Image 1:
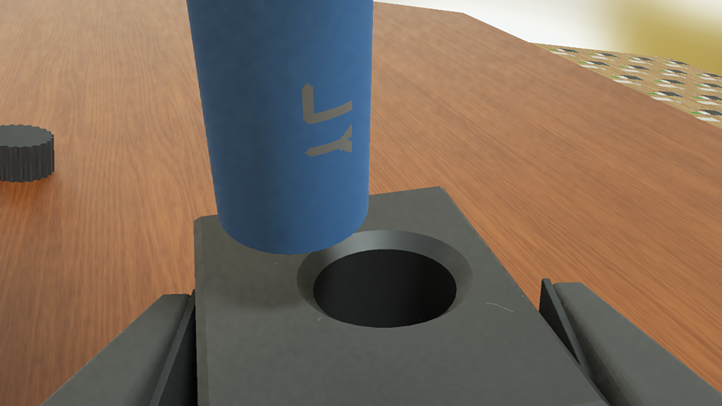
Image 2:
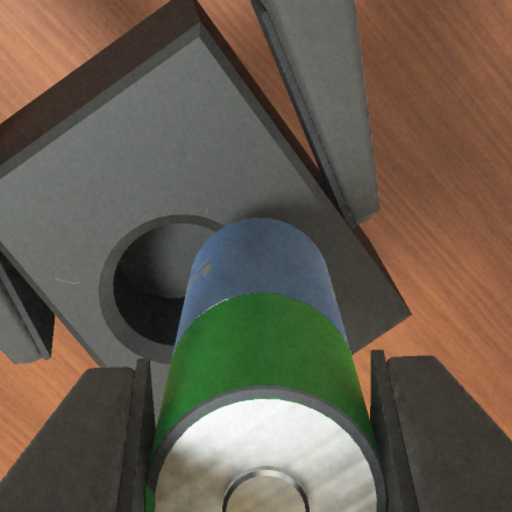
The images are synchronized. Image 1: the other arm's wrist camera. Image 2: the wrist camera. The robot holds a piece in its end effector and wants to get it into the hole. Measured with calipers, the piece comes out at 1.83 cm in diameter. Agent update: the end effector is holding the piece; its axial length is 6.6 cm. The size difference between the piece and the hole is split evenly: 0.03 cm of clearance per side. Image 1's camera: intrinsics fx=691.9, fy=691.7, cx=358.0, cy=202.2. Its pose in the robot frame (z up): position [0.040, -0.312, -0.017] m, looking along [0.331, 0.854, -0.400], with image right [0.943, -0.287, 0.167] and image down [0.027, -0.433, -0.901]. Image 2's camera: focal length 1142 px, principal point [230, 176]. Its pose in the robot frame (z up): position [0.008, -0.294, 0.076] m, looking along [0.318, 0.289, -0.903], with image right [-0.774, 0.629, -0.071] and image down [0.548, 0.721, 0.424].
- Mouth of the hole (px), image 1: [384, 273]
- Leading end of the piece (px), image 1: [293, 206]
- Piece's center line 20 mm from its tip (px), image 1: [284, 56]
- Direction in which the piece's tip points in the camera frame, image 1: [-0.01, 0.79, 0.61]
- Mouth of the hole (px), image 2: [180, 291]
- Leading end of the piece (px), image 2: [259, 286]
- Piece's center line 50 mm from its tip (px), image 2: [263, 429]
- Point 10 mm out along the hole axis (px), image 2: [184, 321]
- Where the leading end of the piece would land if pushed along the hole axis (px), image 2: [250, 256]
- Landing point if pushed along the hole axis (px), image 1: [299, 278]

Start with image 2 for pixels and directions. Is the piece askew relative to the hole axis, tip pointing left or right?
Right

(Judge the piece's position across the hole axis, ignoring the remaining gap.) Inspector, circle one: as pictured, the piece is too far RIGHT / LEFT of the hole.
Right

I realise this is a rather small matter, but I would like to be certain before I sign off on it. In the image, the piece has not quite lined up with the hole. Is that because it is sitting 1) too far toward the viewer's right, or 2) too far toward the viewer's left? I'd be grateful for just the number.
1

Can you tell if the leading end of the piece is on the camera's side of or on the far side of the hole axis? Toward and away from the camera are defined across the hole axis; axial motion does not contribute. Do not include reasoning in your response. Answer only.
Camera's side

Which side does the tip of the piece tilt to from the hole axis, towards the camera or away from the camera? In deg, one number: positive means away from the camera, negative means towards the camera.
10

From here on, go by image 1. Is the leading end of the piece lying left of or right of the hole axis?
Left

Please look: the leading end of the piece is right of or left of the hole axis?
Left
